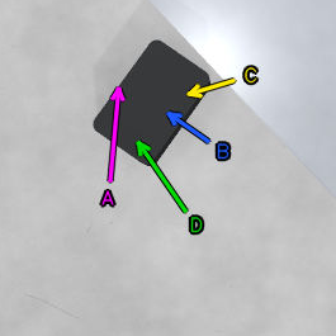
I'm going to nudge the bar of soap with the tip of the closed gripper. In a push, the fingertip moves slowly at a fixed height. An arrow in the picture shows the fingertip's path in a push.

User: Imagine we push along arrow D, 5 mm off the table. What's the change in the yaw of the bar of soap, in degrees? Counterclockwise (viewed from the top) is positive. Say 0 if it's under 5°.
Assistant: -22
